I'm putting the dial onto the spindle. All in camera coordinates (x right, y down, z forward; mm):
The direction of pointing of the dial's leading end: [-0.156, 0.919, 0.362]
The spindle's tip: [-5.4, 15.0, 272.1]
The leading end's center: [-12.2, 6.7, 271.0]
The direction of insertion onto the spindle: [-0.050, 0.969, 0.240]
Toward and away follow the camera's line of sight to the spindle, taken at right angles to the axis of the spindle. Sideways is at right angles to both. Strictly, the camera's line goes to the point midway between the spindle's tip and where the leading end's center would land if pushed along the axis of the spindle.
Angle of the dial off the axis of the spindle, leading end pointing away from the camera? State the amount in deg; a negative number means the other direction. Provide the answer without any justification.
7.6
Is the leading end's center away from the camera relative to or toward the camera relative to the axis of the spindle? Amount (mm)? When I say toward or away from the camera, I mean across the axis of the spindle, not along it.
Away, 1.1 mm
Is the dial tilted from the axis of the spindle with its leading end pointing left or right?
Left
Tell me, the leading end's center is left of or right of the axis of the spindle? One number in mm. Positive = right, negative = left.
-7.2
